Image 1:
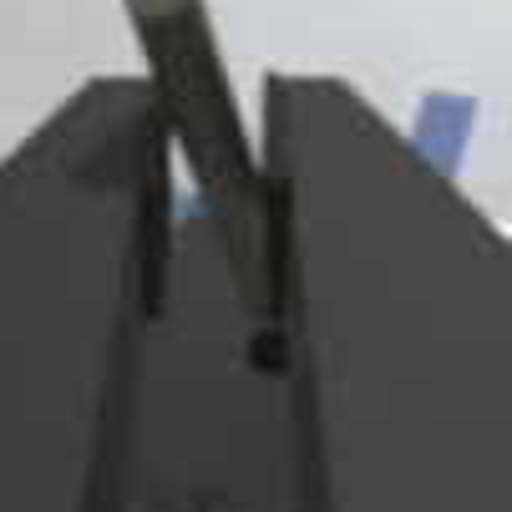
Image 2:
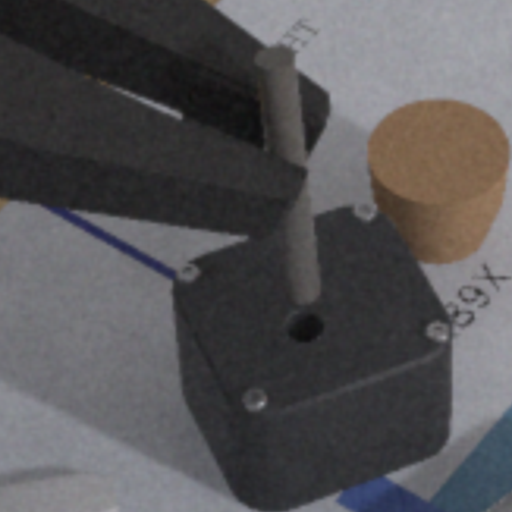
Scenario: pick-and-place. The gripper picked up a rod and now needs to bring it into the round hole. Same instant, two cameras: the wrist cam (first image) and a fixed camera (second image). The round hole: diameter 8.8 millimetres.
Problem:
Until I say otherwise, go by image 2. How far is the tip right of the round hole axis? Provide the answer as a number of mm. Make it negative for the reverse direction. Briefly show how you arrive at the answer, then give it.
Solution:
Tip at [302, 291], round hole at [304, 326]
Gap along the axis ≈ 12.5 mm
Pushed straight in, it lands at [303, 325]
Its miss has a component of 0.2 px left
Scale that way ≈ 4.37 px/mm
Offset = 0.2 / 4.37 = 0.0 mm
Answer: 0.0
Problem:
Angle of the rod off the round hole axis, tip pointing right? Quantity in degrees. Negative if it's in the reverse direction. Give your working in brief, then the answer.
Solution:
Tip at [302, 291]
50 mm back along its center line: [282, 117]
If it were straight, that would be at [295, 142]
The difference has a component of 12.7 px left
At about 4.68 px/mm, that's 12.7 / 4.68 = 2.7 mm
Its back end leans asin(2.7 / 50) = 3° that way, so its tip points right
Answer: 3
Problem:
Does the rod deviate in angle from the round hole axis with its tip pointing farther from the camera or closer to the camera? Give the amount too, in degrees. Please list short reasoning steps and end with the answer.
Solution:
If it were straight, the rod would be seen about 39° from end-on
It's seen about 49° from end-on
Its back end leans 49 - 39 = 10° farther from the camera, so its tip points closer to the camera
Answer: 10 degrees closer
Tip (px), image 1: [271, 304]
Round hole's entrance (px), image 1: [275, 351]
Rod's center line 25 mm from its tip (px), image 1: [237, 209]
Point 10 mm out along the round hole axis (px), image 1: [272, 314]
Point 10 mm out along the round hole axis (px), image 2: [302, 298]
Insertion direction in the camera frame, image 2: [0.05, 0.66, 0.75]
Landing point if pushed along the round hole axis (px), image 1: [274, 352]
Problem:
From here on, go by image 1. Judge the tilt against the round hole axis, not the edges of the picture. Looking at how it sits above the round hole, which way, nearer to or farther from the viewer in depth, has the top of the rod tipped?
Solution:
Toward the viewer
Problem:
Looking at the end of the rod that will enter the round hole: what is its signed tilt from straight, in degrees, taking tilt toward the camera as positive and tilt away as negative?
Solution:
-6°
